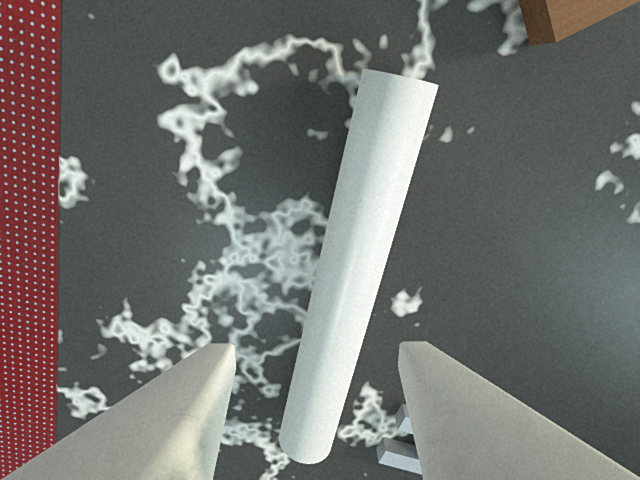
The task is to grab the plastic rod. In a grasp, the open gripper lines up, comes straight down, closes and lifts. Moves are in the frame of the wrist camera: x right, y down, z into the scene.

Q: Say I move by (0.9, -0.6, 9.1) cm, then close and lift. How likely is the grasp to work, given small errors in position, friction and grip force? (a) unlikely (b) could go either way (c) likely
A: b
